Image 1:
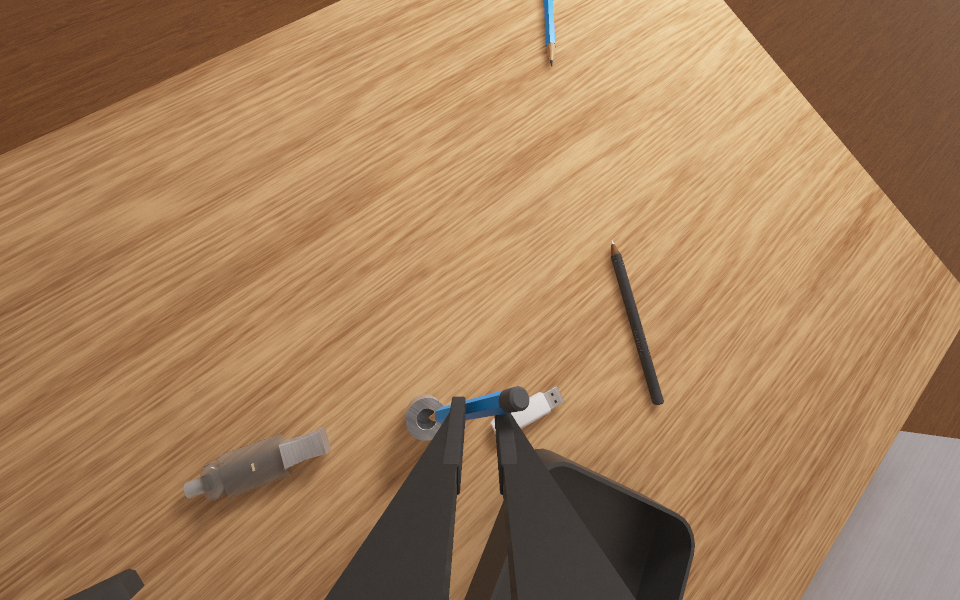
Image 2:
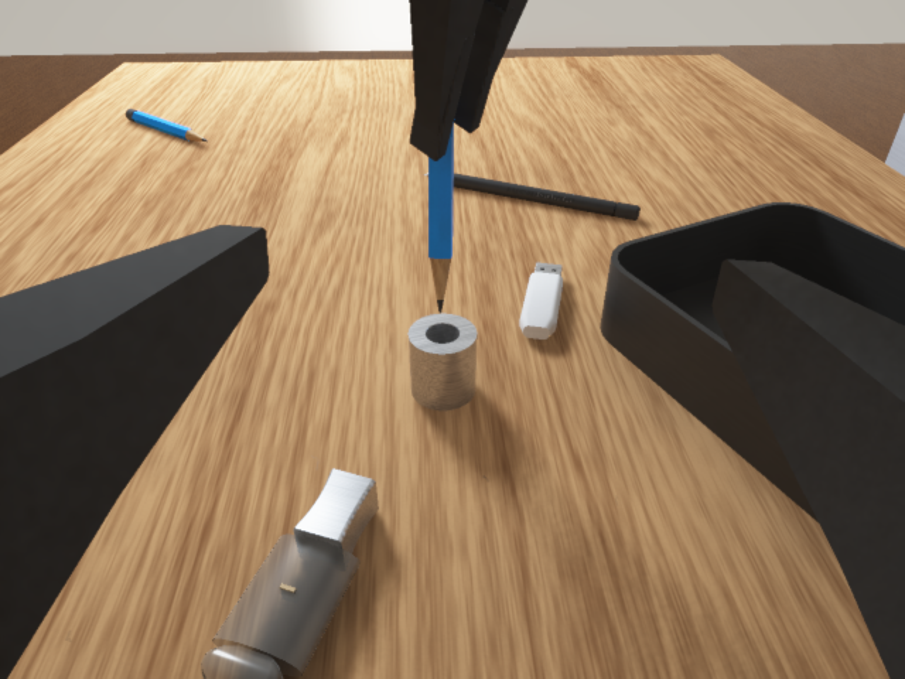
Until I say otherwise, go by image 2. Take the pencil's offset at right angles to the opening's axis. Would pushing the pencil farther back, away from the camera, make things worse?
Yes
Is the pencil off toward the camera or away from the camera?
away from the camera
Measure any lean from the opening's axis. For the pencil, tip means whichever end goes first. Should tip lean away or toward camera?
away
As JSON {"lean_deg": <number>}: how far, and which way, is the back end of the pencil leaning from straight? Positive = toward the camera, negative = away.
{"lean_deg": -20}
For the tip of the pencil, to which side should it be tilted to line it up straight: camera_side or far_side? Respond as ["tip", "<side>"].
["tip", "far_side"]
